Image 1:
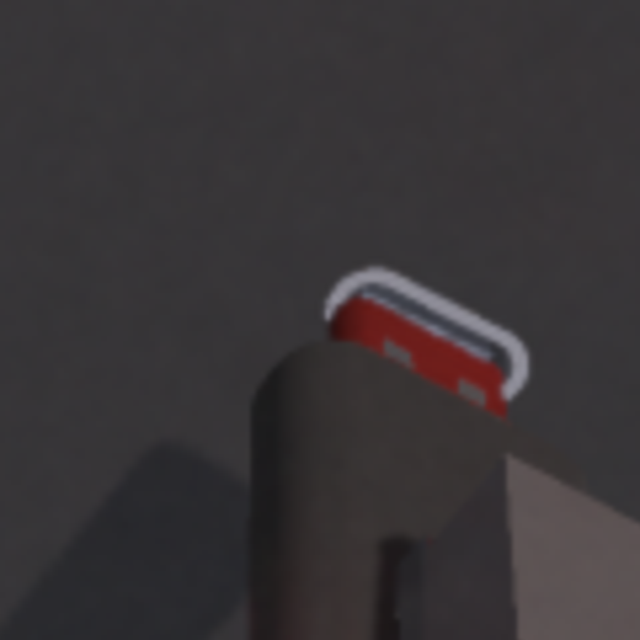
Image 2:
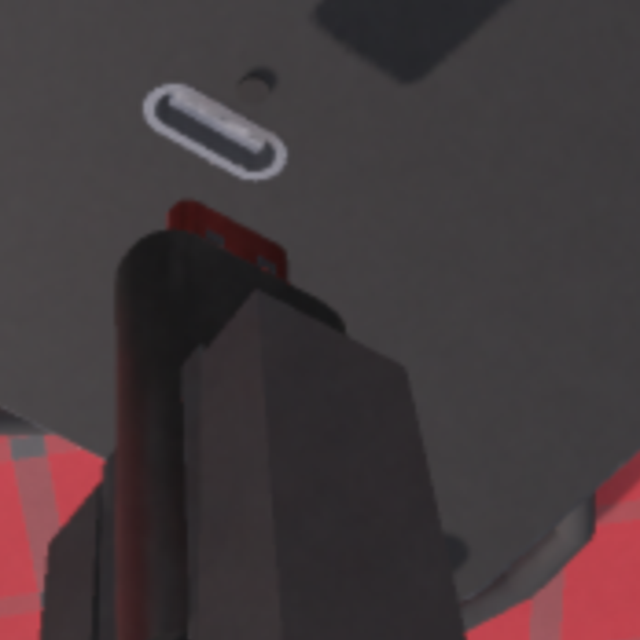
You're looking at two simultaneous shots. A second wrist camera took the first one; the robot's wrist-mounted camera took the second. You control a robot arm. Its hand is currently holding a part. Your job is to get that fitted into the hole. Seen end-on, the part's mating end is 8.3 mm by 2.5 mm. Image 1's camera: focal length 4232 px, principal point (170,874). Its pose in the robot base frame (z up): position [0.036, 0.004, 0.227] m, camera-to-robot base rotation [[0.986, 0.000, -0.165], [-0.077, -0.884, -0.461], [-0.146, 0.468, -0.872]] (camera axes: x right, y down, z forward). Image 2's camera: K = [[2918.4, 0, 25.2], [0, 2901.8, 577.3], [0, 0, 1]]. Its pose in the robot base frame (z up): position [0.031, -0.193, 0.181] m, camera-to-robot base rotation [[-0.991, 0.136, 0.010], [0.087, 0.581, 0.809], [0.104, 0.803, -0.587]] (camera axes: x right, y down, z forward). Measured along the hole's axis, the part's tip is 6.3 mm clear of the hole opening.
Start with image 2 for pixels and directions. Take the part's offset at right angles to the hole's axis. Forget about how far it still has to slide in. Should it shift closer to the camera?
Yes
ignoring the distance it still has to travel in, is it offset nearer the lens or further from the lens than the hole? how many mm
further from the lens, 2.9 mm
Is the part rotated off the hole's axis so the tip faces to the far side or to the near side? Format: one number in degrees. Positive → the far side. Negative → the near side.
+5.5
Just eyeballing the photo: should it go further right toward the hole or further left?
It should go further left.
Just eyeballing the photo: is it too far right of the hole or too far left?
It's too far right.
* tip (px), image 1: (416,349)
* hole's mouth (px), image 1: (427,339)
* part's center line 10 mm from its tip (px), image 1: (422,489)
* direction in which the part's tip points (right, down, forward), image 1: [0.02, -0.66, 0.75]
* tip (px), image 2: (227,234)
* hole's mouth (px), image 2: (215,132)
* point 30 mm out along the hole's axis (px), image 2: (177,465)
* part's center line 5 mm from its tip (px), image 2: (230,282)
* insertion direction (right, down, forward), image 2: [0.11, -0.72, 0.69]
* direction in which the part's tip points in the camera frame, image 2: [0.02, -0.66, 0.75]
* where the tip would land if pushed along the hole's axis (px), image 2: (234,171)
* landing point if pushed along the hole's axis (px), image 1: (399,279)
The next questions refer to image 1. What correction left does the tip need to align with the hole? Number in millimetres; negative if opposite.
-0.6
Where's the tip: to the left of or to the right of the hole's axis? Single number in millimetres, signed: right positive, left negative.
-0.6
